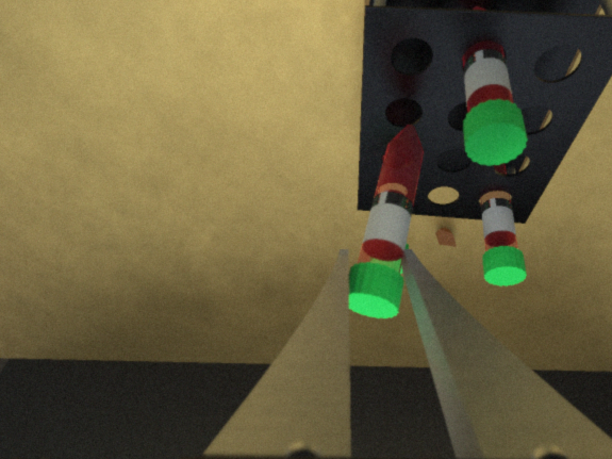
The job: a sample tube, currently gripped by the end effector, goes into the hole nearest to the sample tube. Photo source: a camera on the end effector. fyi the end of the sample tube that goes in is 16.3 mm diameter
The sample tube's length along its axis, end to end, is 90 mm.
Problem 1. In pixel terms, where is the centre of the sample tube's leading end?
[410, 127]
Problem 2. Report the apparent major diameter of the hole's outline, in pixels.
37 px
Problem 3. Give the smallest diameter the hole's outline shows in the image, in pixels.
29 px
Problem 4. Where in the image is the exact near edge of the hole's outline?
[404, 98]
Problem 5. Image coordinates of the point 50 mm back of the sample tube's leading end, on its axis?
[390, 214]
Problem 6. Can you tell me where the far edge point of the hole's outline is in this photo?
[403, 127]
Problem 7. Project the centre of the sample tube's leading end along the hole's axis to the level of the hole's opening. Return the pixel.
[410, 112]
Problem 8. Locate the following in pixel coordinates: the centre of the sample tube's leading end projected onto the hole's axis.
[403, 128]
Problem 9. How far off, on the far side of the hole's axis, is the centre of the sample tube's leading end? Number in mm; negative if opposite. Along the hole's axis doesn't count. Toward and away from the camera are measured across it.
-0.3
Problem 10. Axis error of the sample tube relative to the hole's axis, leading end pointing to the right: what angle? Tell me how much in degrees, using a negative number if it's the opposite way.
+8
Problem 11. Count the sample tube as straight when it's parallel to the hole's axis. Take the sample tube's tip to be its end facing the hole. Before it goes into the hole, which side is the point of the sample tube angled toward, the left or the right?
It's angled toward the right.
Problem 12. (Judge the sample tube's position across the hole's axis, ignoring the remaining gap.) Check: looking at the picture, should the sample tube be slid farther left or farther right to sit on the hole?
Farther left
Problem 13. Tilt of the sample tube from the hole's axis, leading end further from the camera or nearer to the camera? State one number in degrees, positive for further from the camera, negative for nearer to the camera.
-2
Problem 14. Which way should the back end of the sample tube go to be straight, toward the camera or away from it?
Toward the camera, by 2°.
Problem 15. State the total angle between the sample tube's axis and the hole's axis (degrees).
8 degrees
